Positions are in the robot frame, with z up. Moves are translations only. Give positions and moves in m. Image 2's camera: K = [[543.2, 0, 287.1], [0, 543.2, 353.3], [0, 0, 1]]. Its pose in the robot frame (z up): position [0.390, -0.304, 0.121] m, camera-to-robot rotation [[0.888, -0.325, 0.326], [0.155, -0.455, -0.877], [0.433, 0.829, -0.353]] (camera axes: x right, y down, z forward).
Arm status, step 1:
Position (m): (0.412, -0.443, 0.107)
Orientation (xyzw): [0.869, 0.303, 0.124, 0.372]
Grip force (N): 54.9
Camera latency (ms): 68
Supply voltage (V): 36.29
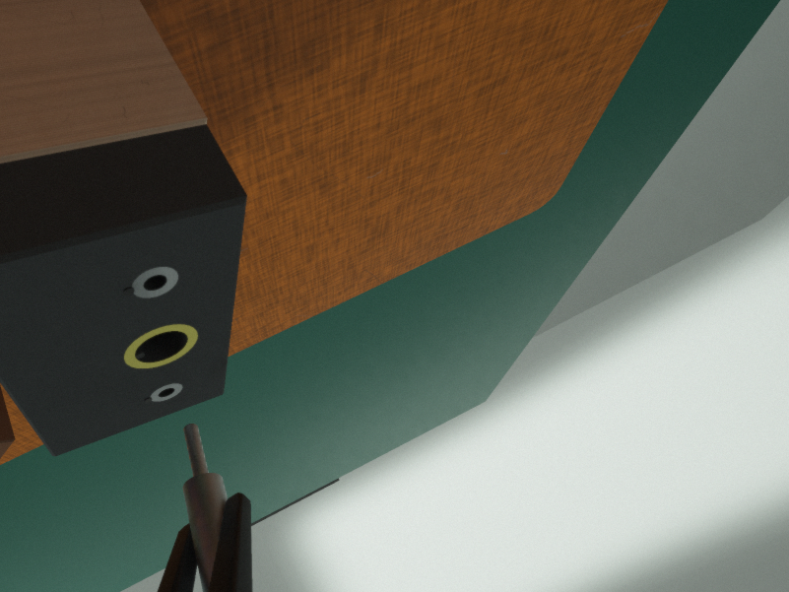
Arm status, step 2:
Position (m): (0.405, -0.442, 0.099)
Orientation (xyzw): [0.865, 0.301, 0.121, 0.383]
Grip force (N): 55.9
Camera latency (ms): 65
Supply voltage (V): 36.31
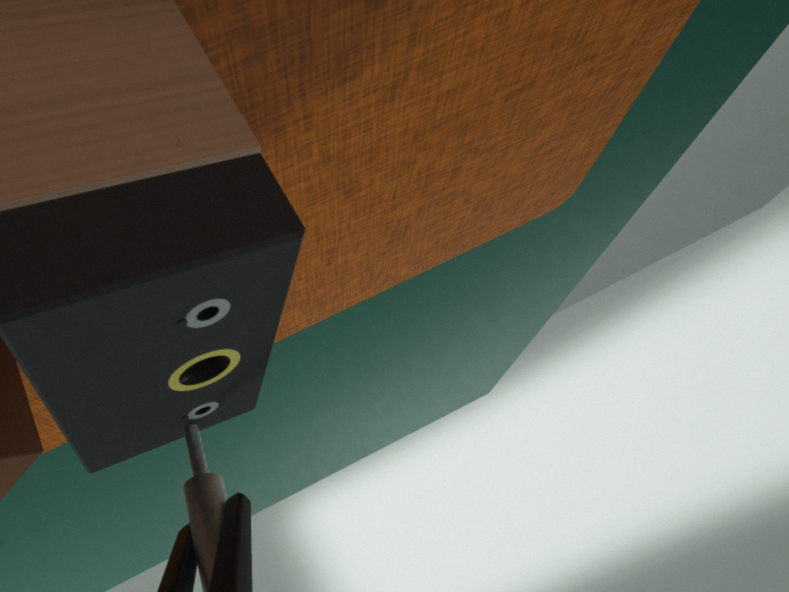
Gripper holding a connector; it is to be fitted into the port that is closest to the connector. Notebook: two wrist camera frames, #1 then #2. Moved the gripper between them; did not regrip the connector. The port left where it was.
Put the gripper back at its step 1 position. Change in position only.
(0.007, -0.001, 0.008)
